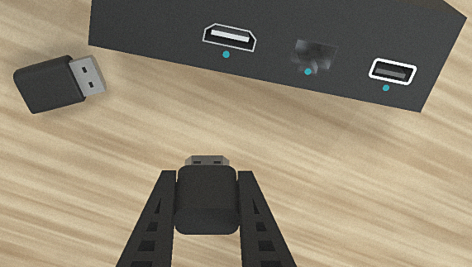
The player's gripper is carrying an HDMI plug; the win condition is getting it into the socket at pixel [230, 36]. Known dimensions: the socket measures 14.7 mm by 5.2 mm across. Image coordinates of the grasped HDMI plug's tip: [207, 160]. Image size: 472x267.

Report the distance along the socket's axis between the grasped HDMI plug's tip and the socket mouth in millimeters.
9.3 mm
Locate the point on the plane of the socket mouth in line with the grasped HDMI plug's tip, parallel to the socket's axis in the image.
[207, 145]
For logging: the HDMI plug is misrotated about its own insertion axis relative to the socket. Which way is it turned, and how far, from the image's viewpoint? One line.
counterclockwise 12 degrees
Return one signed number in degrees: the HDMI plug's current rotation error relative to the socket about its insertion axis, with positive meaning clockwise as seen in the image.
-12
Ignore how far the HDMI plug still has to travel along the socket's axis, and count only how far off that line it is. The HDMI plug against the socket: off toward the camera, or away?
away
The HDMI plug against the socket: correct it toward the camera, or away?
toward the camera
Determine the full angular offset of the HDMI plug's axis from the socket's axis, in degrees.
0 deg
